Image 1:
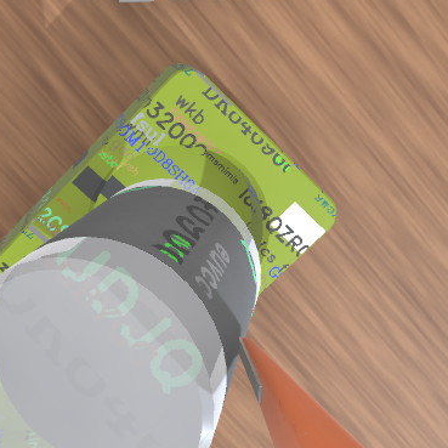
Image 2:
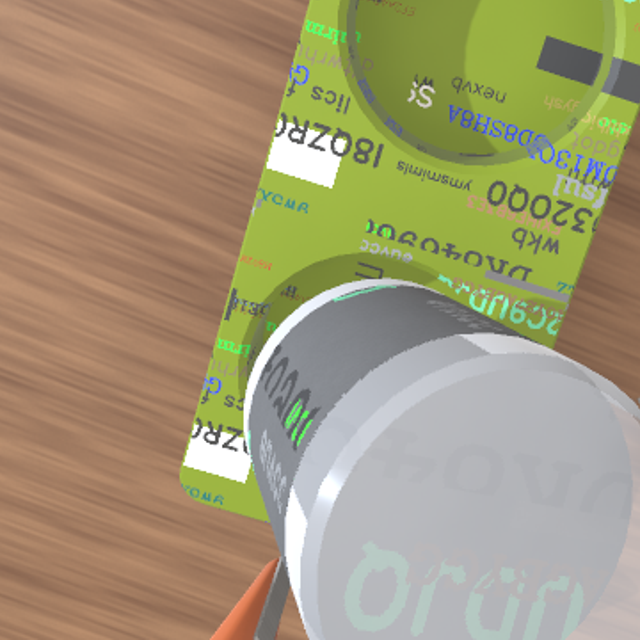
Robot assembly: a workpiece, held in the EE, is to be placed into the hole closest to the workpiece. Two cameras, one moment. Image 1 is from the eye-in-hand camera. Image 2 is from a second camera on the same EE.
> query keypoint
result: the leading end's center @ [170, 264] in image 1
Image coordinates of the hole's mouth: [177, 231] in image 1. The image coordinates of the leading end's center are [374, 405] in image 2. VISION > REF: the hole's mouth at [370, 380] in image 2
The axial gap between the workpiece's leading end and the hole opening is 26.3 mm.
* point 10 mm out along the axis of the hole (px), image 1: [180, 240]
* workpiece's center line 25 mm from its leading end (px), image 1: [149, 292]
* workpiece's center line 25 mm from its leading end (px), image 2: [403, 438]
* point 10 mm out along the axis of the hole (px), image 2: [366, 396]
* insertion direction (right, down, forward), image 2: [0.00, -0.22, 0.98]
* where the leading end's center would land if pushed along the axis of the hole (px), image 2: [384, 363]
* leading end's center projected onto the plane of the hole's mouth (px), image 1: [163, 238]
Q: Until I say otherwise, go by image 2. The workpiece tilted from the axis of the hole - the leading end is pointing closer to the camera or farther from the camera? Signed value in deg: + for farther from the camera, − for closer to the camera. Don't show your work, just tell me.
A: 12
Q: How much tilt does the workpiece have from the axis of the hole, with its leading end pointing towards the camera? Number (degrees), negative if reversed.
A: -12
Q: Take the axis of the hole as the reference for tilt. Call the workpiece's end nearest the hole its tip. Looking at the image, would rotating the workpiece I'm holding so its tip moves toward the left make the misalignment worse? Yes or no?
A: Yes
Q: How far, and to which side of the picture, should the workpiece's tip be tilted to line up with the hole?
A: 17° to the right
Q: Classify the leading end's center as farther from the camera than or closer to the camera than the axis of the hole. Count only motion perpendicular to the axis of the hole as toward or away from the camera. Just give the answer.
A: closer
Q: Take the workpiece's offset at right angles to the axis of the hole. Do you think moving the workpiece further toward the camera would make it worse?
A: Yes
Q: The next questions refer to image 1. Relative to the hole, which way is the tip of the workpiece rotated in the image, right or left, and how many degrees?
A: Right, 19 degrees
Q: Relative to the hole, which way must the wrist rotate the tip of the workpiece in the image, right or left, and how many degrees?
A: Left, 19 degrees
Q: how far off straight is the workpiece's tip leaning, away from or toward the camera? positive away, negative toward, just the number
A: +8°
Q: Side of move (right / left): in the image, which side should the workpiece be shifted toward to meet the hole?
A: Right
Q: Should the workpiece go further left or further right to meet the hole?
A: right
